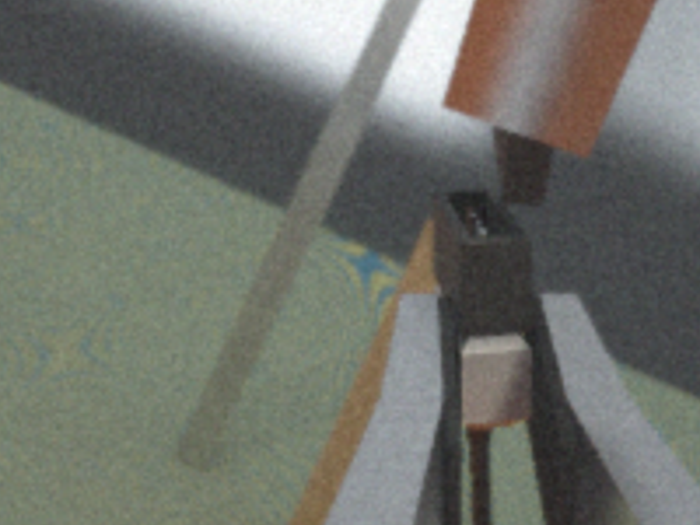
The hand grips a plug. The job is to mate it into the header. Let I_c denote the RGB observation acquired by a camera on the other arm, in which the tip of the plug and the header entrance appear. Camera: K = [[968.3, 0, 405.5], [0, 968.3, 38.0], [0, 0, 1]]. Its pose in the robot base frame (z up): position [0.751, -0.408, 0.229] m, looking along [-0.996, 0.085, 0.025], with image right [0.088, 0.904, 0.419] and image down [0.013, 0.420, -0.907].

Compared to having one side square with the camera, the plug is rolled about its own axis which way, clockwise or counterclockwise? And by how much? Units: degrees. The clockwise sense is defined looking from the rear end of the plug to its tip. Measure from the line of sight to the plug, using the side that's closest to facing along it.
counterclockwise, 10 degrees

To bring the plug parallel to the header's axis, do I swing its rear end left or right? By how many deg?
left, 6 degrees

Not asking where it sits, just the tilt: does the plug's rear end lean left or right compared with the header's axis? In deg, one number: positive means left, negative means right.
-6

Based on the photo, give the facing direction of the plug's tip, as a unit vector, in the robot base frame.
[-0.48, 0.36, -0.80]

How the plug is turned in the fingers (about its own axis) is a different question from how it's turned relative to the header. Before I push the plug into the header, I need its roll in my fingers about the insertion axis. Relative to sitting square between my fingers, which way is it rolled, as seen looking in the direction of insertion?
Counterclockwise

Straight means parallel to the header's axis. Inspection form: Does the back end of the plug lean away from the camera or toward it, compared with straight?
The back end leans 19° toward the camera.

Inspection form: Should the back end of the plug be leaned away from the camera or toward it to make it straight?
The back end should be leaned 19° away from the camera.

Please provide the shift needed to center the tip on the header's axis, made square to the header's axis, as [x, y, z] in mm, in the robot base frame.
[0.6, -4.3, -2.2]

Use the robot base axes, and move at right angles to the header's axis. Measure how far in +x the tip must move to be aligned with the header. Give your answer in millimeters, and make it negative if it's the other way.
0.6

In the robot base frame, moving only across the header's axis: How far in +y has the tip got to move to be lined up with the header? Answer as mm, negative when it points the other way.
-4.3

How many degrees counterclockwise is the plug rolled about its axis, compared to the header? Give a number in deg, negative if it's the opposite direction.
-8

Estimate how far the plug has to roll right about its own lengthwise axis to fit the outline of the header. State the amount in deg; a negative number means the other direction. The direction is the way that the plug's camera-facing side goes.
8

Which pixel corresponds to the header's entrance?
(478, 211)

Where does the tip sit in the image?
(516, 166)

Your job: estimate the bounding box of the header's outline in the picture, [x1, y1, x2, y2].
[444, 189, 517, 237]

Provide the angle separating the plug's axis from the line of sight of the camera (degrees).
54 degrees

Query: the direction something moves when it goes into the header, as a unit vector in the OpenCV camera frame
[0.01, 0.99, 0.17]

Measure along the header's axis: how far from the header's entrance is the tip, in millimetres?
5.4 mm

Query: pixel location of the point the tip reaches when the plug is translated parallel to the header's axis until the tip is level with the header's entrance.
(516, 208)

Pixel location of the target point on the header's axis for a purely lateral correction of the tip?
(478, 169)
